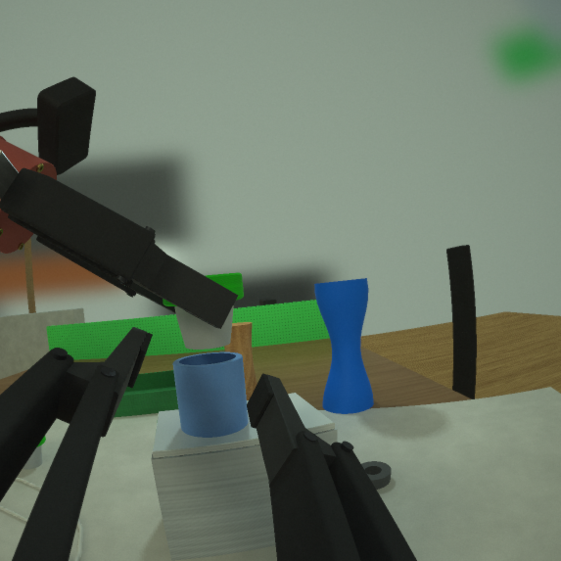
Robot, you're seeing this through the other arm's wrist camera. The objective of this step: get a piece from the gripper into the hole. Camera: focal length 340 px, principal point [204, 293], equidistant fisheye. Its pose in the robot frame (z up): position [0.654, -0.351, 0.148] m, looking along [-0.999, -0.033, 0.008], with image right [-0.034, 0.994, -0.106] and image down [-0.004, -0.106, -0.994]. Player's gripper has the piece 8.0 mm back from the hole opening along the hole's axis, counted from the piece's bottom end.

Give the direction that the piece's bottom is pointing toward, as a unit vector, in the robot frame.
[-0.05, -0.01, -1.00]
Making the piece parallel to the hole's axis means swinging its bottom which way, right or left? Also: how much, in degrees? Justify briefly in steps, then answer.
Bottom at [207, 344]
10 mm back along its center line: [206, 326]
If it were straight, that would be at [205, 326]
The difference has a component of 0.2 px right
At about 1.84 px/mm, that's 0.2 / 1.84 = 0.1 mm
Its rear end leans asin(0.1 / 10) = 1° that way, so its bottom points left
Answer: Right, 1 degree
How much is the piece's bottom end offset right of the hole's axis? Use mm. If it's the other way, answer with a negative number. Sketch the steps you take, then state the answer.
Bottom at [207, 344], hole at [207, 358]
Gap along the axis ≈ 8.0 mm
Pushed straight in, it lands at [209, 358]
Its miss has a component of 1.8 px right
Scale that way ≈ 1.82 px/mm
Offset = 1.8 / 1.82 = 1.0 mm
Answer: 1.0
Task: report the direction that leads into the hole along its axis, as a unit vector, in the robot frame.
[0.00, 0.00, -1.00]
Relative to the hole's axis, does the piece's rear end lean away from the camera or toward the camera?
Toward
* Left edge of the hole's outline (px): [179, 361]
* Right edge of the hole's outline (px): [235, 355]
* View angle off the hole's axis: 80 degrees
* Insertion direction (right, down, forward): [0.11, 0.99, -0.01]
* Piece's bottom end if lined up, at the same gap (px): [206, 344]
